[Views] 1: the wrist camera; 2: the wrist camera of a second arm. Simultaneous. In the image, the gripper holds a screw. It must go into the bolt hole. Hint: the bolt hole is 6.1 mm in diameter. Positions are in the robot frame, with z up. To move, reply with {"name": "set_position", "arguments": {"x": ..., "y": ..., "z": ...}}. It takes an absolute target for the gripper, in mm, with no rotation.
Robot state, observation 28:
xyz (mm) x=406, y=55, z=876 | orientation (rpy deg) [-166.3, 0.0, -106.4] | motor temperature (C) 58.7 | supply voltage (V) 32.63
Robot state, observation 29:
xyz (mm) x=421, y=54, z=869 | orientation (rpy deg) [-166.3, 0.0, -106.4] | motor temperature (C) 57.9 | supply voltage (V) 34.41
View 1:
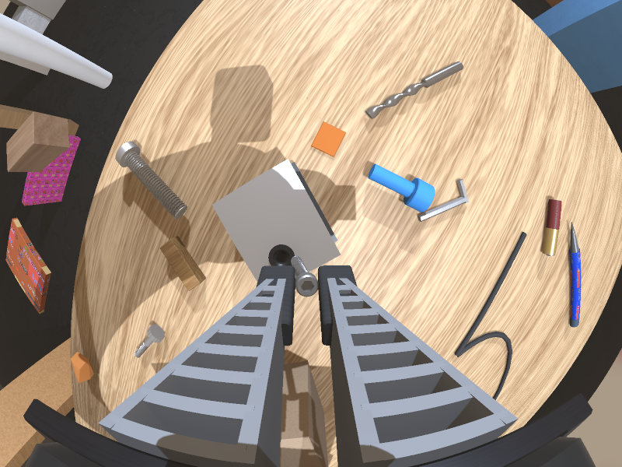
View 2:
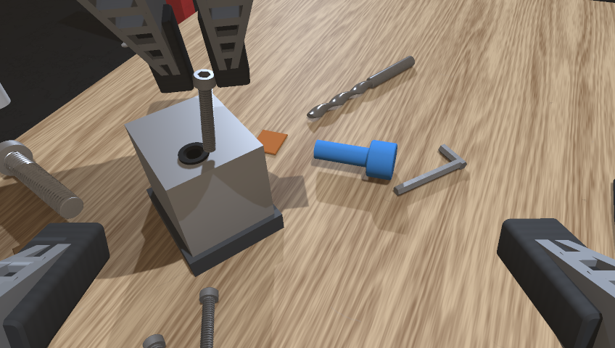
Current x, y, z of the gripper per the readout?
x=421, y=54, z=869
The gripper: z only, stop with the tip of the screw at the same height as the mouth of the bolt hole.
{"name": "set_position", "arguments": {"x": 421, "y": 54, "z": 867}}
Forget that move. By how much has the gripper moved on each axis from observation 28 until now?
x=15, y=-1, z=-7
